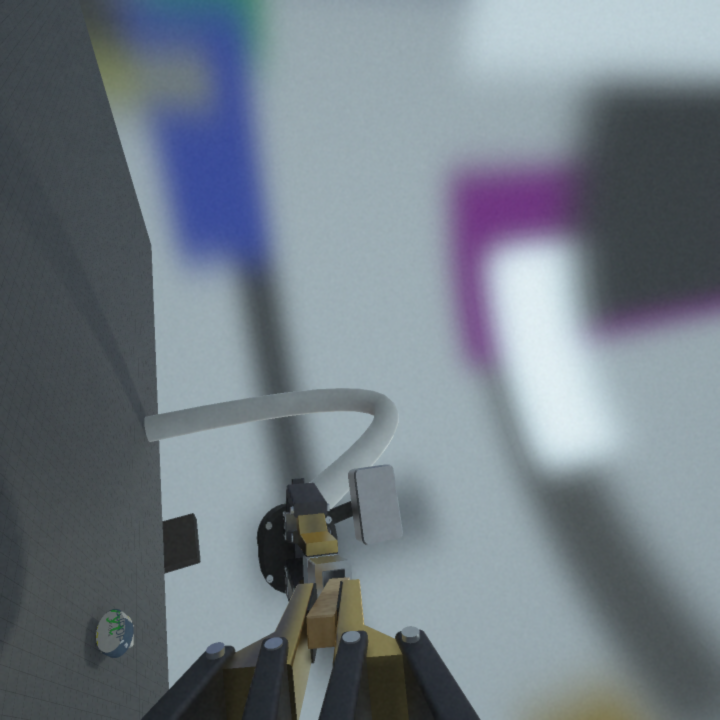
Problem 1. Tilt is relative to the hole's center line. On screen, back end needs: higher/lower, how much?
Higher, 1.8°

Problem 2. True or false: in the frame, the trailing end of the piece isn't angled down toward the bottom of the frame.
False

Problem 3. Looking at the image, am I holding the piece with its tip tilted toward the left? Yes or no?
No
